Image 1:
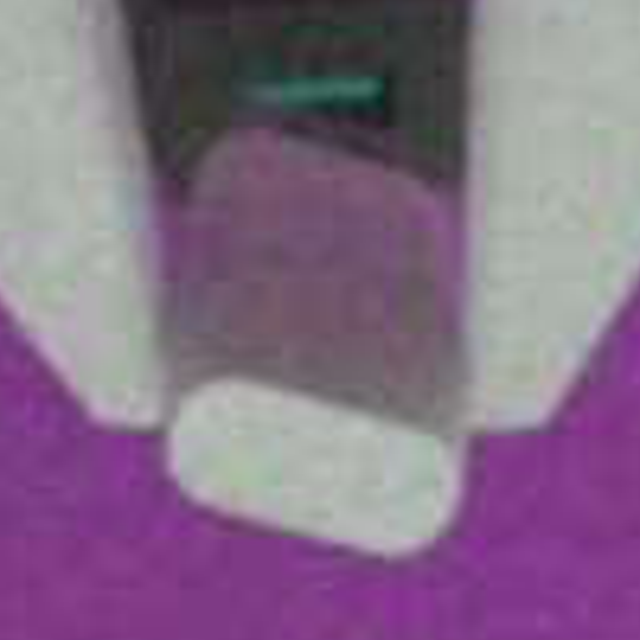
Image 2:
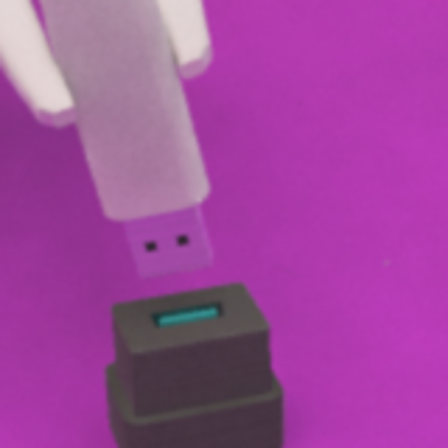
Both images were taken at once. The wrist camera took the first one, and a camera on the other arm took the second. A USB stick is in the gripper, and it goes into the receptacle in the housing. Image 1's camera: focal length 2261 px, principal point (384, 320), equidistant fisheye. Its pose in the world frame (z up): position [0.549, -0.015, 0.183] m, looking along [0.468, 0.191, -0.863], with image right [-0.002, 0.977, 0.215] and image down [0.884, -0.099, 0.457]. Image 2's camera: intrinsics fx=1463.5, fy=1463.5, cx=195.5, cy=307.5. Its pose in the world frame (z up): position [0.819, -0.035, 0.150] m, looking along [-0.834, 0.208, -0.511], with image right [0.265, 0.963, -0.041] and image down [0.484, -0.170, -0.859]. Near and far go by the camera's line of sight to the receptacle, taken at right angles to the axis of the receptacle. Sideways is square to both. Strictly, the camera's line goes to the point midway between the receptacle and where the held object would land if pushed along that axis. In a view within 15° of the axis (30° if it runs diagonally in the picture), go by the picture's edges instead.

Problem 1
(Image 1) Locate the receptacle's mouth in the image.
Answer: (319, 104)
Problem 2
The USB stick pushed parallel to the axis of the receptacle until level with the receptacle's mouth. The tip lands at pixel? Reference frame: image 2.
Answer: (179, 314)
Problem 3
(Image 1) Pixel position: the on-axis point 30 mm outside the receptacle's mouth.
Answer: (406, 276)
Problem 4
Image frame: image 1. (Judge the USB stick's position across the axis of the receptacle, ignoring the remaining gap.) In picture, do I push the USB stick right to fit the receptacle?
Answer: Yes
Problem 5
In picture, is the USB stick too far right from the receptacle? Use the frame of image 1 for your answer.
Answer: No
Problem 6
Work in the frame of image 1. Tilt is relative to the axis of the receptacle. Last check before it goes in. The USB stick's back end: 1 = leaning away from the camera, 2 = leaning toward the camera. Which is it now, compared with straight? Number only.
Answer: 2
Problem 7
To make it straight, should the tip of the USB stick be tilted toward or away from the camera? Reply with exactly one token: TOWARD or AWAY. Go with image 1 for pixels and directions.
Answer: TOWARD
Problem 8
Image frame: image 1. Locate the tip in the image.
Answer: (322, 143)
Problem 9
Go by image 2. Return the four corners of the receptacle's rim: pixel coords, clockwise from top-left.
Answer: (149, 313), (220, 301), (229, 315), (156, 328)
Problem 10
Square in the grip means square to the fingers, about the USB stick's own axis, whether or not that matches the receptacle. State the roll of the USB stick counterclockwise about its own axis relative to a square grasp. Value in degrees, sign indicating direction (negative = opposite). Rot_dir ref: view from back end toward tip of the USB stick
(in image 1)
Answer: -19
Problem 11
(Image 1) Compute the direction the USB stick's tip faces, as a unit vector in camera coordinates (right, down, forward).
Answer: [-0.02, -0.42, 0.91]
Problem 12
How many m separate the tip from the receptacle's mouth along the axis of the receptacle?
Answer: 0.0091 m
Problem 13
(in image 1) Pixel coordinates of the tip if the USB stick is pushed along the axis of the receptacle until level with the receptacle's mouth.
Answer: (299, 97)
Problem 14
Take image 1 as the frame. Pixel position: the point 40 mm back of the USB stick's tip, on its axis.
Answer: (316, 386)
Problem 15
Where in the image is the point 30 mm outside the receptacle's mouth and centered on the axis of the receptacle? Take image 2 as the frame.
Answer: (180, 150)
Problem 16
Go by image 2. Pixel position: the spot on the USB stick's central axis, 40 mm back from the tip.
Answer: (109, 40)
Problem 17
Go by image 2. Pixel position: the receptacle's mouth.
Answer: (189, 314)
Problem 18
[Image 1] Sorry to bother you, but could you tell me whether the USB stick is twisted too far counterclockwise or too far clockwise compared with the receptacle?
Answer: Clockwise
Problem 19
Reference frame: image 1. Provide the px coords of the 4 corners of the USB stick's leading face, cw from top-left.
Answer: (253, 91), (409, 140), (389, 194), (234, 146)
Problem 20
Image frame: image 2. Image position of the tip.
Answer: (176, 266)
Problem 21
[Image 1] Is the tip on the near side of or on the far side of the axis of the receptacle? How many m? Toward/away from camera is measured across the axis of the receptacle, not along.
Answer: near side, 0.0013 m
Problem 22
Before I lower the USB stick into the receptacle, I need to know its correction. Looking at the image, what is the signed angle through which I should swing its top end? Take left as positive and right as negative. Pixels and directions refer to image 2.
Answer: -12°
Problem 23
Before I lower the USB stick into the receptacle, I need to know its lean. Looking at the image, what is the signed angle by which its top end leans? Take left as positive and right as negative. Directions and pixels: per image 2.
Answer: 12°
